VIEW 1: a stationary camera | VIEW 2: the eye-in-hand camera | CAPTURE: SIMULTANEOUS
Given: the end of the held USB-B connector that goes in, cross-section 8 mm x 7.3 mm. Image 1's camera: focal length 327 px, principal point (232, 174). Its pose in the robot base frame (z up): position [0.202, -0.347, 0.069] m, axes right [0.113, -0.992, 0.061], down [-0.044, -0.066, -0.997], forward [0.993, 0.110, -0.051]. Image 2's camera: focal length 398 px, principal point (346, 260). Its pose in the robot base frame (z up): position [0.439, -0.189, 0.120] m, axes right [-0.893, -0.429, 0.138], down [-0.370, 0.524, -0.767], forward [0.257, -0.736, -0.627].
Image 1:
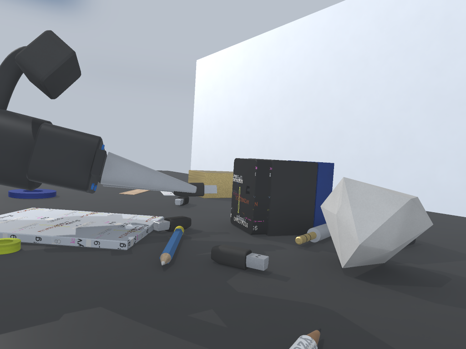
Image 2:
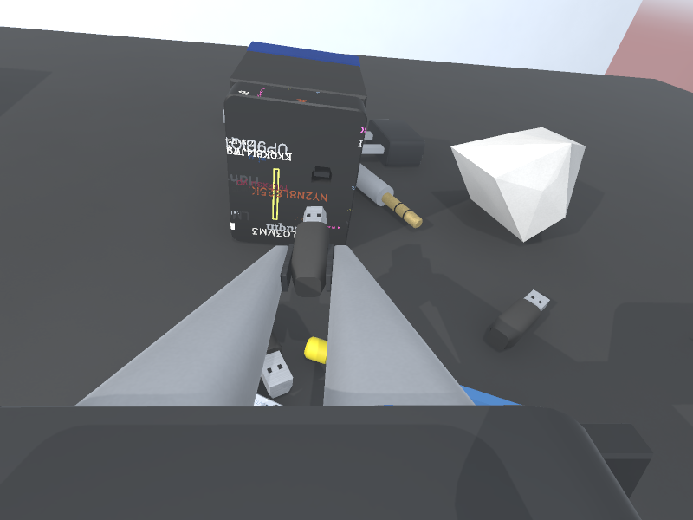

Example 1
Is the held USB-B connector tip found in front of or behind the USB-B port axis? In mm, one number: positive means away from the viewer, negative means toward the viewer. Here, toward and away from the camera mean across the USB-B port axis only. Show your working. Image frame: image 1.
Image 1: tip at (215, 189), USB-B port at (247, 190)
Image 2: tip at (315, 214), USB-B port at (321, 175)
Let g be the gap along the axis, d the offset away from image 1's camera, and s the offset downward in image 1
s ≈ -0.1 mm
In image 1 it looks 28.7 mm out along the axis: 0.91 g + 0.41 d = 28.7
In image 2 it looks -2.2 mm across the axis (right is positive): -1.0 d + 0.02 s = -2.2
Solving: g = 30.5 mm, d = 2.2 mm
So: 2.2
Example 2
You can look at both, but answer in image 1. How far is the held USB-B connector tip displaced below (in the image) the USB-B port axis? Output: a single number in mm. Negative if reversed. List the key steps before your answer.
Tip at (215, 189), USB-B port at (247, 190)
Gap along the axis ≈ 30.5 mm
Pushed straight in, it lands at (246, 189)
Its miss has a component of 0.2 px toward the top of the picture
Scale that way ≈ 1.07 px/mm
Offset = 0.2 / 1.07 = 0.2 mm
So: -0.2
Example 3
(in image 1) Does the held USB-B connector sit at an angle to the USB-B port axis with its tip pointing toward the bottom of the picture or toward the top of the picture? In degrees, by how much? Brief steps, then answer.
Tip at (215, 189)
10 mm back along its center line: (205, 189)
If it were straight, that would be at (205, 189)
The difference has a component of 0.4 px toward the bottom of the picture
At about 1.13 px/mm, that's 0.4 / 1.13 = 0.4 mm
Its back end leans asin(0.4 / 10) = 2° that way, so its tip points toward the top of the picture
So: 2° up
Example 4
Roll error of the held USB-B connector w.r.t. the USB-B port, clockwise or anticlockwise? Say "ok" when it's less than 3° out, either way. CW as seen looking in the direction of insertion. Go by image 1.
anticlockwise
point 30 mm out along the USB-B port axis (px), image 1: (217, 189)
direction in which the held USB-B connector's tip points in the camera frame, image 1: [0.94, 0.00, 0.34]
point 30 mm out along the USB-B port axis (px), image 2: (321, 214)
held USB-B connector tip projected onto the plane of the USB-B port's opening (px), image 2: (316, 174)
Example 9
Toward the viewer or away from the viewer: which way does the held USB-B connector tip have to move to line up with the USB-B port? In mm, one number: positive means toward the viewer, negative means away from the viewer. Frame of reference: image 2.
-0.1
